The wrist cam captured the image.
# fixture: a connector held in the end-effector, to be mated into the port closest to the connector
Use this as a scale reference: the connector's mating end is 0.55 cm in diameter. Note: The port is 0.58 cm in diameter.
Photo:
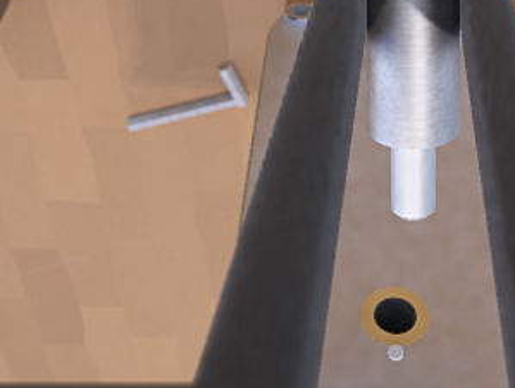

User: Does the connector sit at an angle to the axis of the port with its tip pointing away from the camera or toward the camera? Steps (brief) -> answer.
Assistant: Tip at (413, 213)
20 mm back along its center line: (413, 58)
If it were straight, that would be at (430, 91)
The difference has a component of 38.4 px away from the camera
At about 5.74 px/mm, that's 38.4 / 5.74 = 6.7 mm
Its back end leans asin(6.7 / 20) = 20° that way, so its tip points toward the camera
Answer: toward

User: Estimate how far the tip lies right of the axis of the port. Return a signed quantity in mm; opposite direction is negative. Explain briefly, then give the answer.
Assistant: Tip at (413, 213), port at (395, 315)
Gap along the axis ≈ 21.2 mm
Pushed straight in, it lands at (398, 321)
Its miss has a component of 3.9 px right
Scale that way ≈ 7.45 px/mm
Offset = 3.9 / 7.45 = 0.5 mm
Answer: 0.5

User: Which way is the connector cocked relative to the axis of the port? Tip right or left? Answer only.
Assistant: right

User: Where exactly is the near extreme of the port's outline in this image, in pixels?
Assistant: (392, 334)

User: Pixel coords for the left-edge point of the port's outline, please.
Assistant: (373, 312)

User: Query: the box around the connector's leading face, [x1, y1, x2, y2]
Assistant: [397, 205, 428, 220]
